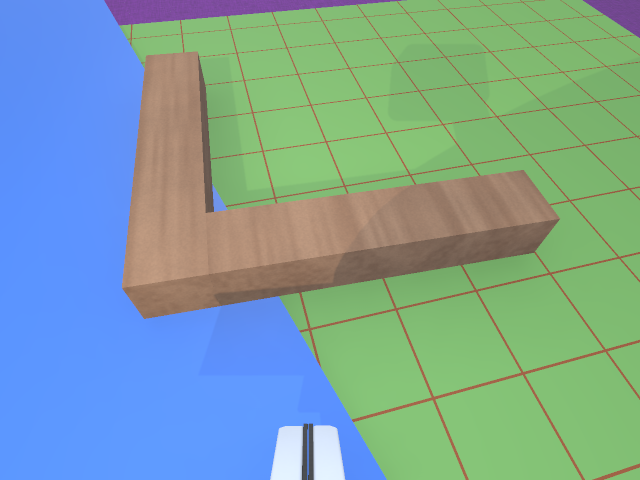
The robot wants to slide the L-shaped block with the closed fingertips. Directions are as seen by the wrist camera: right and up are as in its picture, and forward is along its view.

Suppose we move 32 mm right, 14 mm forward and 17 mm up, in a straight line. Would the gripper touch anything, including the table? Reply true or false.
false
